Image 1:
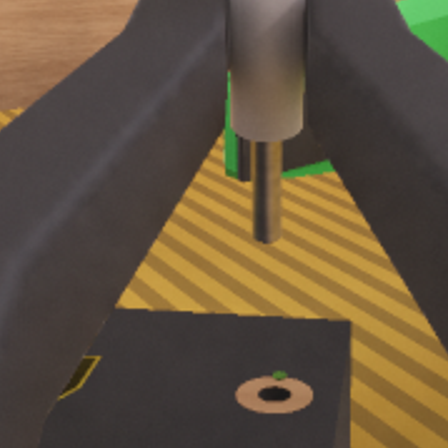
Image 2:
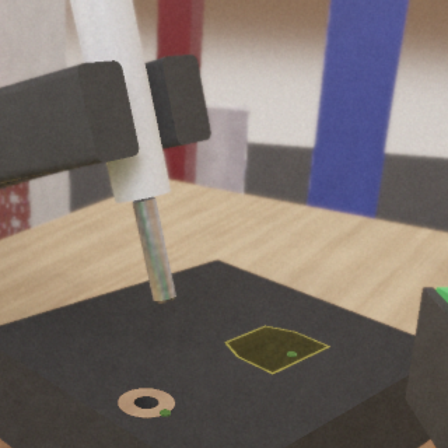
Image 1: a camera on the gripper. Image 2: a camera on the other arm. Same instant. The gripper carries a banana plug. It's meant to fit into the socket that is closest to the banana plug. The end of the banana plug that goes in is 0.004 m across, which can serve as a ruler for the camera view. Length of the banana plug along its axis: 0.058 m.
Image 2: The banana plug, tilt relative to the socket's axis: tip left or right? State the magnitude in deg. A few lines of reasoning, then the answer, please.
Tip at (165, 301)
30 mm back along its center line: (127, 122)
If it were straight, that would be at (171, 122)
The difference has a component of 44.8 px left
At about 6.35 px/mm, that's 44.8 / 6.35 = 7.1 mm
Its tail end leans asin(7.1 / 30) = 14° that way, so its tip points right
So: Right, 14 degrees
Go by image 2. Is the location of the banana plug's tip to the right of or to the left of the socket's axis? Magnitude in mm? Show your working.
Tip at (165, 301), socket at (146, 402)
Gap along the axis ≈ 20.8 mm
Pushed straight in, it lands at (161, 405)
Its miss has a component of 15.4 px right
Scale that way ≈ 5.46 px/mm
Offset = 15.4 / 5.46 = 2.8 mm
So: Right, 2.8 mm
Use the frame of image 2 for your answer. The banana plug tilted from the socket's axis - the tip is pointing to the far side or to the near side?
Near side
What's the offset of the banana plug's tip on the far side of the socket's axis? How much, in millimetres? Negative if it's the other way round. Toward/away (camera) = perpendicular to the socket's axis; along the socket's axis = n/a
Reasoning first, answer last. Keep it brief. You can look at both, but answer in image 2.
Image 2: tip at (165, 301), socket at (146, 402)
Image 1: tip at (266, 238), socket at (274, 394)
Let g be the gap along the axis, d the offset away from image 2's camera, and s the offset to the right in image 2
s ≈ 2.8 mm
In image 2 it looks 17.4 mm out along the axis: 0.86 g + 0.51 d - 0.01 s = 17.4
In image 1 it looks 19.9 mm out along the axis: 0.9 g - 0.28 d + 0.34 s = 19.9
Solving: g = 20.8 mm, d = -0.9 mm
So: -0.9
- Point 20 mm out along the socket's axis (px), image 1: (274, 251)
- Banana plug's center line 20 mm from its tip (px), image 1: (266, 109)
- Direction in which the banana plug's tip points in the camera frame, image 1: [0.00, 0.92, 0.38]
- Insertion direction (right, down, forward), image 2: [-0.05, 0.90, 0.43]
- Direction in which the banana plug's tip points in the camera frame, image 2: [0.19, 0.95, 0.25]
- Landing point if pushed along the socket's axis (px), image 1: (266, 385)
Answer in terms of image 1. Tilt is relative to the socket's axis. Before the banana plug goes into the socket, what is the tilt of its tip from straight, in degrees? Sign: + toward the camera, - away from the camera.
-18°
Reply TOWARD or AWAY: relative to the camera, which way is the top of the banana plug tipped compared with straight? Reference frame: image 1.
TOWARD
